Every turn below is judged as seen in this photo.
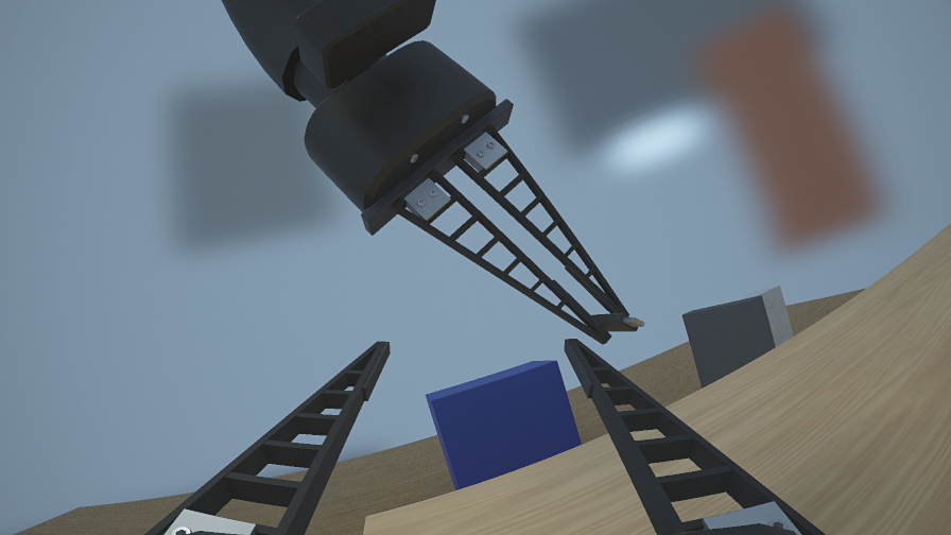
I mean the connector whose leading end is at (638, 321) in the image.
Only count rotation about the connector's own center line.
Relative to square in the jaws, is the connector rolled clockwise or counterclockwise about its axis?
counterclockwise
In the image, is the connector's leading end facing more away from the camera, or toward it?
toward
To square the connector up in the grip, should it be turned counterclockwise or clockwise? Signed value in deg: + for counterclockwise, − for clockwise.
-26
